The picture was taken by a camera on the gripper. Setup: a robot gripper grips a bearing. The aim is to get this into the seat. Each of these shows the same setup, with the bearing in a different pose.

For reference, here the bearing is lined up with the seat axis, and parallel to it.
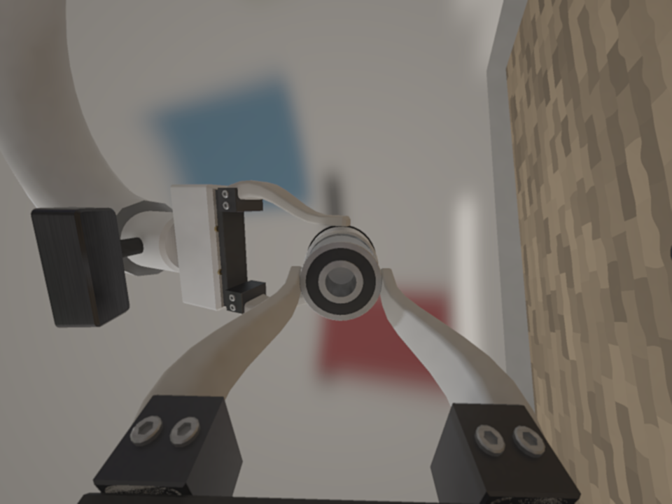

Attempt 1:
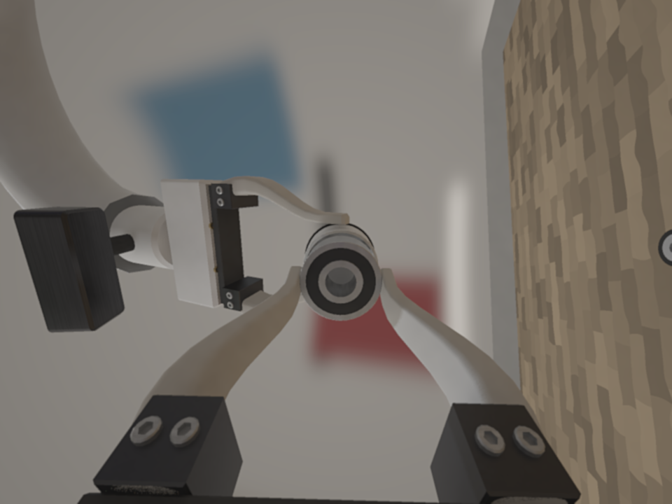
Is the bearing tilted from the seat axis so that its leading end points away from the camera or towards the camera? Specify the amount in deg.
away, 3°
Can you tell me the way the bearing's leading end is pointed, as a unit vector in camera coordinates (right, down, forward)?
[0.01, -0.20, 0.98]

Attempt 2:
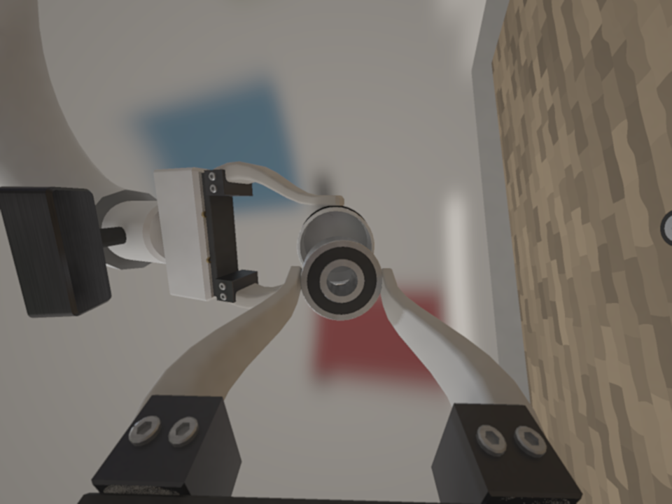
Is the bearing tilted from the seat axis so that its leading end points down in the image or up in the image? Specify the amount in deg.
down, 2°
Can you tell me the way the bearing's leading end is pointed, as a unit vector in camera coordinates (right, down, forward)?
[-0.09, -0.16, 0.98]

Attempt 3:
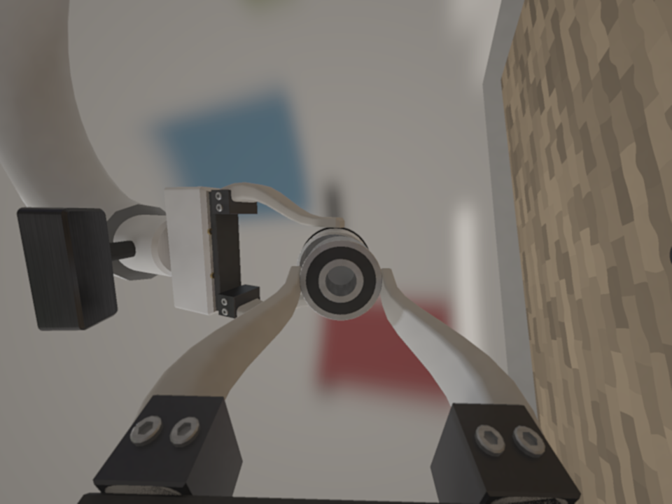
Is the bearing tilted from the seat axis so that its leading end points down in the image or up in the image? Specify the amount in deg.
down, 1°
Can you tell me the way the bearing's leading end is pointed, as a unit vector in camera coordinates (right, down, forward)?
[-0.01, -0.15, 0.99]

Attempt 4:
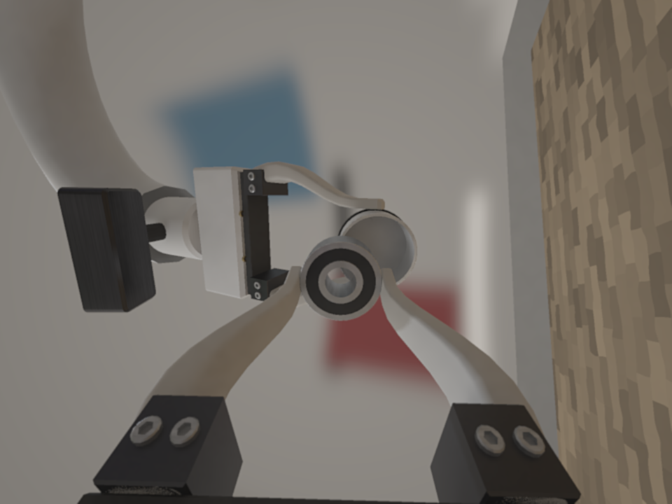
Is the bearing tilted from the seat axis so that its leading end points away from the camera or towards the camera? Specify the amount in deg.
0°
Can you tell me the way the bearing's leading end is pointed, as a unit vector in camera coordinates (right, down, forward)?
[0.01, -0.21, 0.98]
